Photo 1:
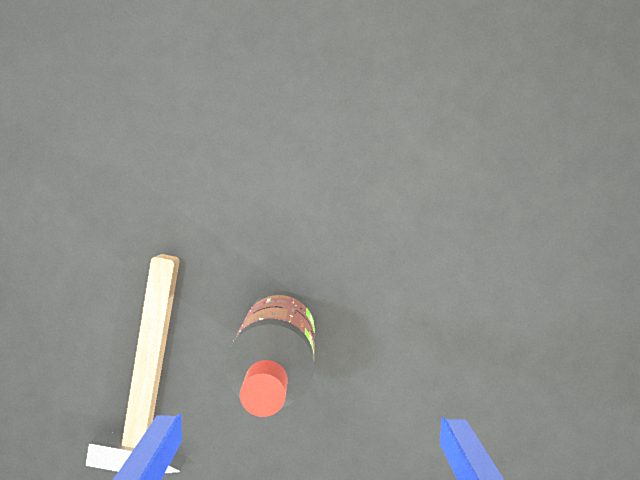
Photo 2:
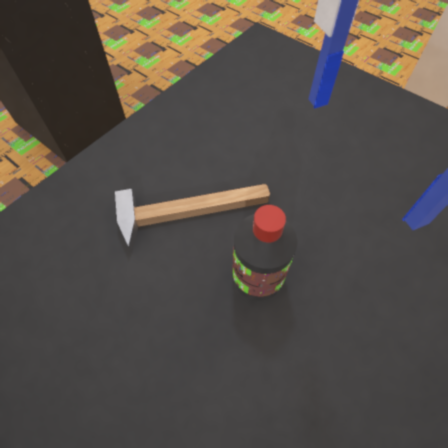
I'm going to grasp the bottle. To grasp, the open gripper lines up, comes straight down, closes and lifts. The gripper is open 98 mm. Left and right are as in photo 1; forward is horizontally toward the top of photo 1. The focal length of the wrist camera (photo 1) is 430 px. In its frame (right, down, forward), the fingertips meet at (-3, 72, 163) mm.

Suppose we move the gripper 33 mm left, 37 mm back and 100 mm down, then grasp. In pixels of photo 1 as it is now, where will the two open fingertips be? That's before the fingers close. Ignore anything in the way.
(181, 393) and (339, 395)

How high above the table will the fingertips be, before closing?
133 mm

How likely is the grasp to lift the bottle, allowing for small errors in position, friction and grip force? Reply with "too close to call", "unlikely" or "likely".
too close to call

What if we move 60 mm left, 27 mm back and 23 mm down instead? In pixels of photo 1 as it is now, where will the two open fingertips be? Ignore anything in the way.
(63, 455) and (287, 458)

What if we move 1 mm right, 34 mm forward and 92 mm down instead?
(229, 283) and (398, 285)

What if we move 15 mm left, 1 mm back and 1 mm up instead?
(142, 432) and (402, 436)
